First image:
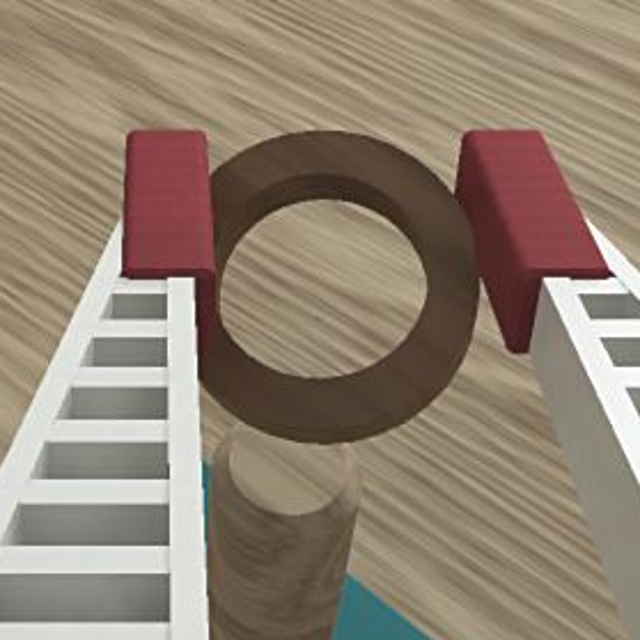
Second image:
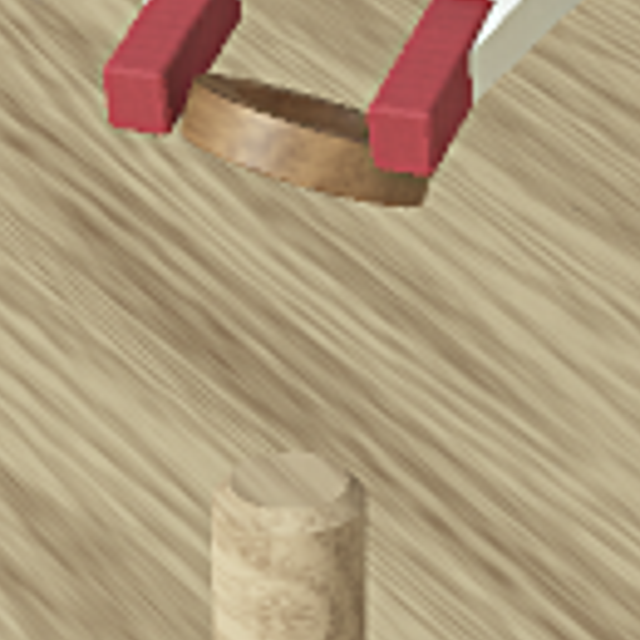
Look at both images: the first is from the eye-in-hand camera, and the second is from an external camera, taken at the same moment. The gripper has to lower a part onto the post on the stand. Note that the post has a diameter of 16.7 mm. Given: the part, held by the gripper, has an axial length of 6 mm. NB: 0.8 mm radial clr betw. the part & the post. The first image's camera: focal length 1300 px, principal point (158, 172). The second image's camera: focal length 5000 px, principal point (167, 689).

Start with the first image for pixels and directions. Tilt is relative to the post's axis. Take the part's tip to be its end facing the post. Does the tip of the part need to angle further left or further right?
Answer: Further left

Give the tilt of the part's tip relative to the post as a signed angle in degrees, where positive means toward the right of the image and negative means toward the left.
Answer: +6°

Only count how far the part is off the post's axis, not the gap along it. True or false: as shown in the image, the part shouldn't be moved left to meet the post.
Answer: False

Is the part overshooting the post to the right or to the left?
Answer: right

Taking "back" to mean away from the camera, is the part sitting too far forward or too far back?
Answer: too far forward

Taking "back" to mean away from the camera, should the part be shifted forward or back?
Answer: back

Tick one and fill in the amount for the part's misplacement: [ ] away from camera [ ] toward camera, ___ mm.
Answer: Toward camera, 5.4 mm

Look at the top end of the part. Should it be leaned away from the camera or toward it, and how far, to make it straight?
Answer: Away from the camera, 23 degrees

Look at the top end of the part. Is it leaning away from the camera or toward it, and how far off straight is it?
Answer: Toward the camera, 23 degrees

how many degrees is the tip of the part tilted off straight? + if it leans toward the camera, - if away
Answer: -23°
